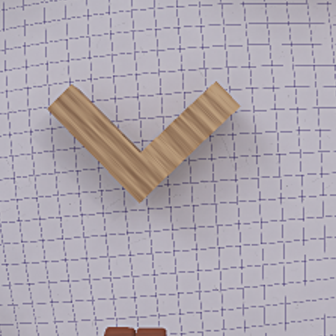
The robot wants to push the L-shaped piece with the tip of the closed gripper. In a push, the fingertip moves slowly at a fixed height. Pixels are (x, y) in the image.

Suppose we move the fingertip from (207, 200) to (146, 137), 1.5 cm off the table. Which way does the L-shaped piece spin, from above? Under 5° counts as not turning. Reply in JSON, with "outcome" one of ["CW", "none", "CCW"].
{"outcome": "none"}
